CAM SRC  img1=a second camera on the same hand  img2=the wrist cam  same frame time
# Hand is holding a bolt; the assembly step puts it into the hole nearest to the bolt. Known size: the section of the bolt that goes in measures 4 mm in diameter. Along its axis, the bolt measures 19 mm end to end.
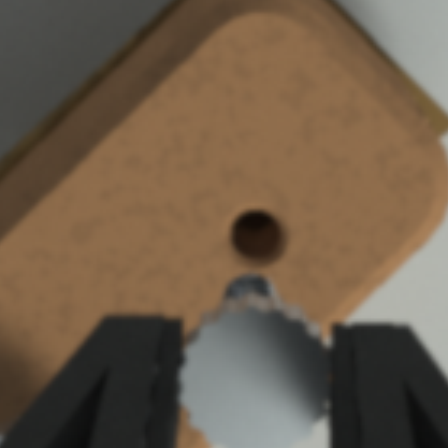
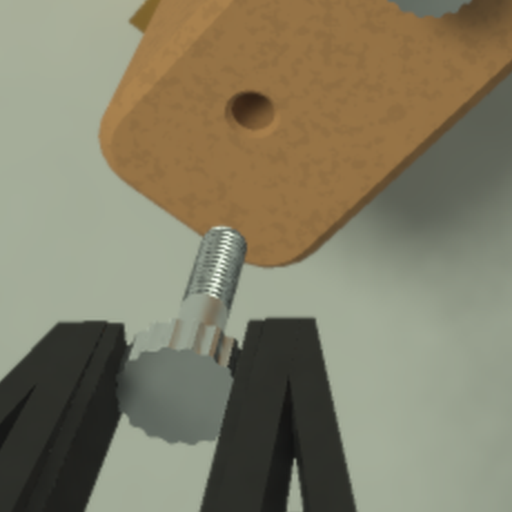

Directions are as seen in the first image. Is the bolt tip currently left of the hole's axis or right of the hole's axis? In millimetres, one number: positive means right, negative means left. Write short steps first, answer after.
Tip at (249, 299), hole at (255, 236)
Gap along the axis ≈ 21.4 mm
Pushed straight in, it lands at (247, 229)
Its miss has a component of 8.7 px left
Scale that way ≈ 11.99 px/mm
Offset = 8.7 / 11.99 = 0.7 mm
Answer: -0.7
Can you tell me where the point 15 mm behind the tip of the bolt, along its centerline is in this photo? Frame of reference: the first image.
(254, 362)
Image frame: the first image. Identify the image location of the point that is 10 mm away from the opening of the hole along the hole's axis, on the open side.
(257, 266)
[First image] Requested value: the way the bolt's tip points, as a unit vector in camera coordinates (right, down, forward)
[-0.03, -0.10, 0.99]
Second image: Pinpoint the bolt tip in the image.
(224, 243)
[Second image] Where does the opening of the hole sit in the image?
(252, 114)
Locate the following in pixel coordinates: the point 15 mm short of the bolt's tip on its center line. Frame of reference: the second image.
(190, 360)
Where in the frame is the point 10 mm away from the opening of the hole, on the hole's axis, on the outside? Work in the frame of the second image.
(236, 167)
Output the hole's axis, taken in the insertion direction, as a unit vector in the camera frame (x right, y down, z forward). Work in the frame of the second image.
[0.00, -0.51, 0.86]
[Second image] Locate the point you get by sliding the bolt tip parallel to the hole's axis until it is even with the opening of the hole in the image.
(260, 118)
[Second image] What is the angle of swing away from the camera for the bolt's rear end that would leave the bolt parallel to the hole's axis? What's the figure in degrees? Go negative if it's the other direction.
0
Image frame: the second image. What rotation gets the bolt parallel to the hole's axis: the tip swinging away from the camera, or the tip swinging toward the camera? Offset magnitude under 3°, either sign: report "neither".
neither
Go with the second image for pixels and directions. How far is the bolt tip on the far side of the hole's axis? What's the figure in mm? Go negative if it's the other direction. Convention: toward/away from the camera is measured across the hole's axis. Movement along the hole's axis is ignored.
0.2
